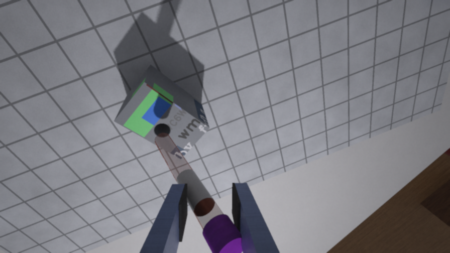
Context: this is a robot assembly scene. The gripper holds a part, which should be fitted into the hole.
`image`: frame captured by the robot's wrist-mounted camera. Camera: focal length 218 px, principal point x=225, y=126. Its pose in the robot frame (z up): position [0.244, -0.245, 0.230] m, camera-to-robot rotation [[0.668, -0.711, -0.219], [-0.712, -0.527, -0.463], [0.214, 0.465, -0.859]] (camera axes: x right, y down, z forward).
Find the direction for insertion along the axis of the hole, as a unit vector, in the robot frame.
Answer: [0.00, 0.00, -1.00]
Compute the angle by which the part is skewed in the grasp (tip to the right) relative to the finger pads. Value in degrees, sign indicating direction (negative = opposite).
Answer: -27
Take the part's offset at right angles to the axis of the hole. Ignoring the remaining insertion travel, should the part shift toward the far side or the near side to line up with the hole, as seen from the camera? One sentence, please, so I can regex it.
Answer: It should shift toward the far side.
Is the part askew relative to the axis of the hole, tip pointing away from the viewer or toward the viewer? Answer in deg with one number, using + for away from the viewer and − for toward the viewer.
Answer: 4
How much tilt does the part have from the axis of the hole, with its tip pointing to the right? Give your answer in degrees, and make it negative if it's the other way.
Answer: -17
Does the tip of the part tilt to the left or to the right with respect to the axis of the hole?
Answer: Left
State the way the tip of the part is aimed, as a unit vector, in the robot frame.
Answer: [-0.21, 0.22, -0.95]
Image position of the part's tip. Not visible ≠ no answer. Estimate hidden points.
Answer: x=162, y=139
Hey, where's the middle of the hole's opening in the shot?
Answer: x=162, y=130
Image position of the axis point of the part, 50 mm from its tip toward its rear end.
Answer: x=185, y=176
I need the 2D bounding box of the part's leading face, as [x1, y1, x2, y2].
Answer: [155, 132, 168, 145]
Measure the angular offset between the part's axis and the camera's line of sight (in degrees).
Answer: 32 deg
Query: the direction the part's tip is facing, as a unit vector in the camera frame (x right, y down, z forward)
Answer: [-0.50, -0.41, 0.76]
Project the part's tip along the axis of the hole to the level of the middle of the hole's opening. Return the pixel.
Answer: x=162, y=127
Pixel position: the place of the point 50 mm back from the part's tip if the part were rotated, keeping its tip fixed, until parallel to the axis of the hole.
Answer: x=159, y=183
